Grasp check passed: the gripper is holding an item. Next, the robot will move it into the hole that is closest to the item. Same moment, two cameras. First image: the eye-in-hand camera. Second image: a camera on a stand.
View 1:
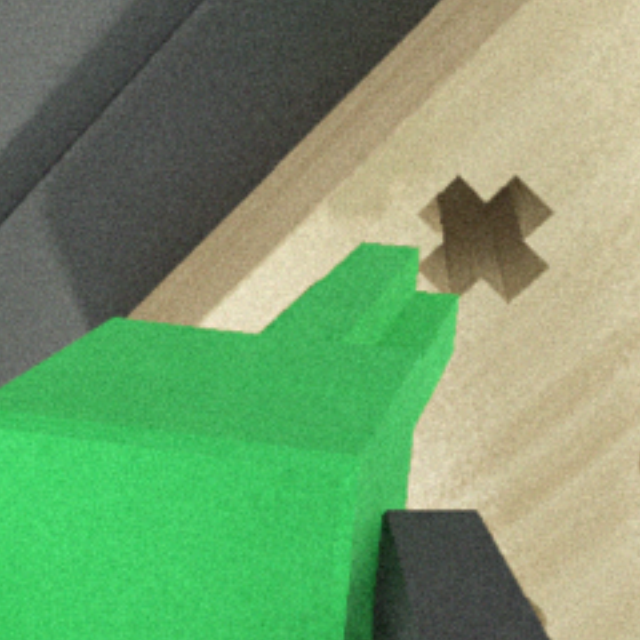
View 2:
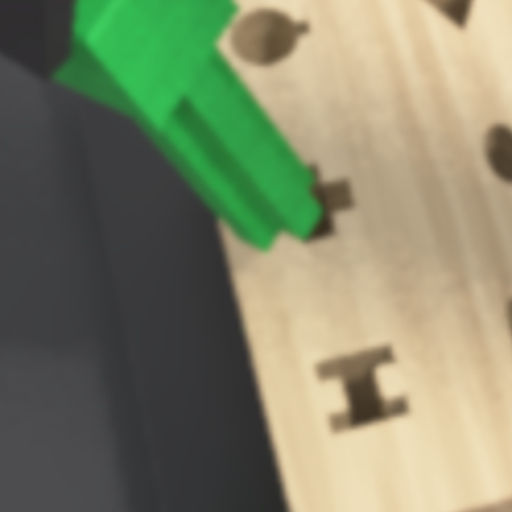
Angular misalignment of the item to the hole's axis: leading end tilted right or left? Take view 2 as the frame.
Right

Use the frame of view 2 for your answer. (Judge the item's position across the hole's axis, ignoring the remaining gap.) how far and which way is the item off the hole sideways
7.3 mm left

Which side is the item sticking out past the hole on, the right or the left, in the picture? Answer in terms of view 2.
left

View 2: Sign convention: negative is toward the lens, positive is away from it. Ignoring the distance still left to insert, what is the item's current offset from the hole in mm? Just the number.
-13.2

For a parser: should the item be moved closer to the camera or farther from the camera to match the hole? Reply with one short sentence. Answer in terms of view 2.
It should be moved farther from the camera.

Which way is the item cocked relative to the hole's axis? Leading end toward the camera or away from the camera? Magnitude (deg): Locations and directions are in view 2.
1° away

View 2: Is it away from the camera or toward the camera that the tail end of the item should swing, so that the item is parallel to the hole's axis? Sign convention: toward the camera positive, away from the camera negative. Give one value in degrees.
-1

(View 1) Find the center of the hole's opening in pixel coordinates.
(483, 240)

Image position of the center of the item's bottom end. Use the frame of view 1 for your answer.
(385, 315)

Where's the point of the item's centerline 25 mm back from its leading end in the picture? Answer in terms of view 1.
(353, 356)

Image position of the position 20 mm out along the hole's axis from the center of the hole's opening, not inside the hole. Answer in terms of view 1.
(494, 288)

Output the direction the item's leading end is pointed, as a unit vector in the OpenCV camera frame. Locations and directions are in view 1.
[0.27, -0.31, 0.91]

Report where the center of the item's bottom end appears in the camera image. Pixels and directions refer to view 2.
(278, 210)

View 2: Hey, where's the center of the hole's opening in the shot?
(310, 202)

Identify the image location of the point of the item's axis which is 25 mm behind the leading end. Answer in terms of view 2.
(238, 160)

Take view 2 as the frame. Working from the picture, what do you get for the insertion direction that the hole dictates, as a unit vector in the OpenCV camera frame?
[0.02, 0.55, 0.83]

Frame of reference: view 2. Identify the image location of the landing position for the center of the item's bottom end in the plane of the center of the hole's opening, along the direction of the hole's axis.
(287, 258)

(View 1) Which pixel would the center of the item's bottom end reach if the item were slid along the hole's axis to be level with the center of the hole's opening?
(383, 261)
